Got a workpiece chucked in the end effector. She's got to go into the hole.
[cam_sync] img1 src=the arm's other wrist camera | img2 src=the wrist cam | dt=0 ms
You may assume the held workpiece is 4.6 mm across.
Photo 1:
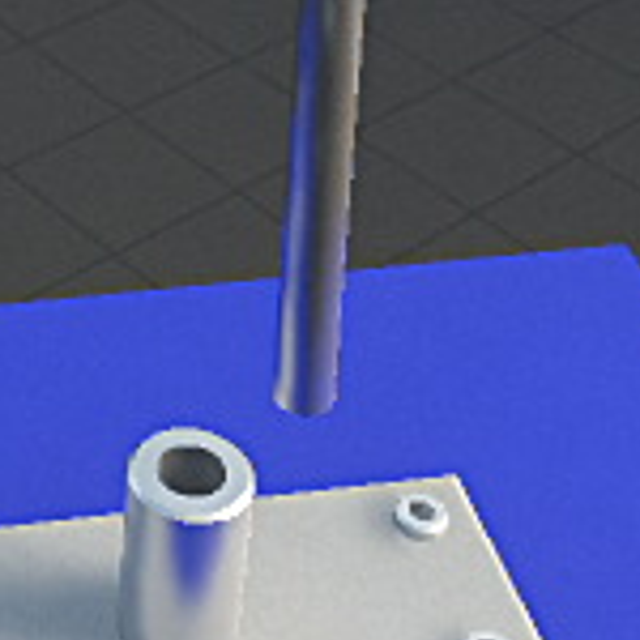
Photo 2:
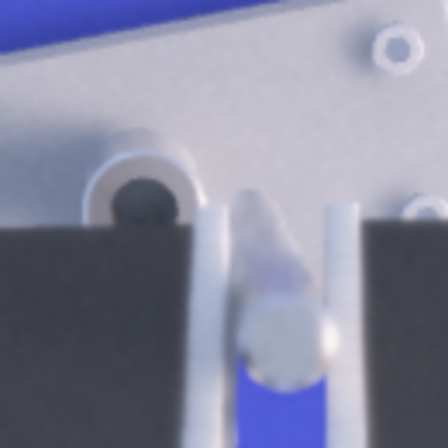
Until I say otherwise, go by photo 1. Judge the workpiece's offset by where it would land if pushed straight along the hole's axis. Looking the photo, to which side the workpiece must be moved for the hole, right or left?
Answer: Left
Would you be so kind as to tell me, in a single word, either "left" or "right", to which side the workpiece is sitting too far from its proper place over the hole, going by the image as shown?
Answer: right
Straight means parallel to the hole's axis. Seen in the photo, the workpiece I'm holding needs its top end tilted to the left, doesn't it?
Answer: No
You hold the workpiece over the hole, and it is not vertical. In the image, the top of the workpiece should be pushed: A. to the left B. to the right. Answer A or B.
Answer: B
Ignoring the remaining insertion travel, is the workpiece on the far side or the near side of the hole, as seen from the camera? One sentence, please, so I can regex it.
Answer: It is on the far side.
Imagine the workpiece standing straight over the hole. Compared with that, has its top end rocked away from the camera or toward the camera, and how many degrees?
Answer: Away from the camera, 3 degrees.
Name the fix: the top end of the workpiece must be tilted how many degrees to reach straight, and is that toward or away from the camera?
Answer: 3 degrees toward the camera
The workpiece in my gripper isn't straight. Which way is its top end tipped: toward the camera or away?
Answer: Away from the camera.
